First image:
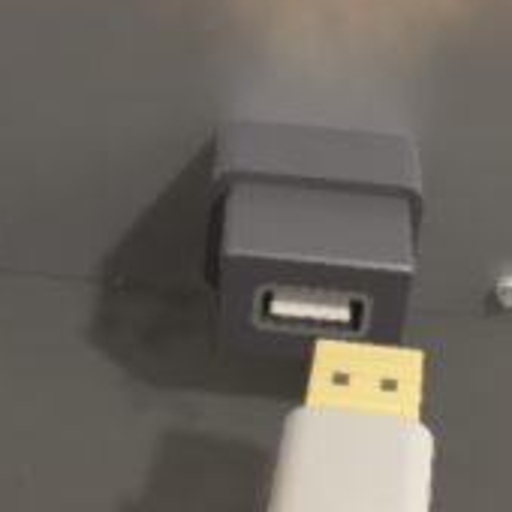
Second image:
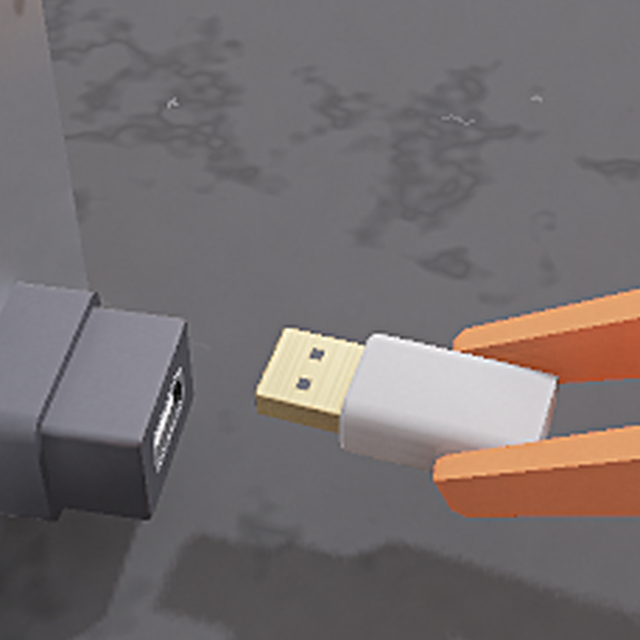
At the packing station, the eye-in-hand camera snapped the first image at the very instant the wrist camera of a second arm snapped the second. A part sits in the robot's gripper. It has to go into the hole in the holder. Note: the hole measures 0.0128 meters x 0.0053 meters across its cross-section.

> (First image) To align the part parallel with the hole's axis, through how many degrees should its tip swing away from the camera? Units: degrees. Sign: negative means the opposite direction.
-1
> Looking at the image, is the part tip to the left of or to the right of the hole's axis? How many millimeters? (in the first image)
right, 6.7 mm
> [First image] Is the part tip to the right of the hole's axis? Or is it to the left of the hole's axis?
right
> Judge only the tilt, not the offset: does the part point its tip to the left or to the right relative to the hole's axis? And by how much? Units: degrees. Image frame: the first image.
right, 8°
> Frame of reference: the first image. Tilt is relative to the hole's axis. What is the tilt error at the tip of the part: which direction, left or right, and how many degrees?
Right, 8°
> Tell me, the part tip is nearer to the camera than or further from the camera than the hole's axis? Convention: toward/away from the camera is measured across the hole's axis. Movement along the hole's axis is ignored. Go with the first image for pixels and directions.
nearer
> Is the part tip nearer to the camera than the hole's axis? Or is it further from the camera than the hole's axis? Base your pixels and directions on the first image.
nearer
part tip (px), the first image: (369, 359)
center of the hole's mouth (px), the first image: (311, 311)
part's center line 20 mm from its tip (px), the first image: (349, 508)
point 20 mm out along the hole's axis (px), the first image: (311, 444)
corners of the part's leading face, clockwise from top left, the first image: (317, 337), (422, 350), (421, 380), (316, 368)
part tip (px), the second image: (270, 370)
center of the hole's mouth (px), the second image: (169, 418)
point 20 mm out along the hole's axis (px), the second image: (315, 439)
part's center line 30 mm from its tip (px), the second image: (489, 422)
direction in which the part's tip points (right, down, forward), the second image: [-0.95, -0.23, 0.22]
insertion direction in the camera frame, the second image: [-0.98, -0.13, 0.13]
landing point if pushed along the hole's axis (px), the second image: (176, 357)
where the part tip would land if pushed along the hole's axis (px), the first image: (365, 278)
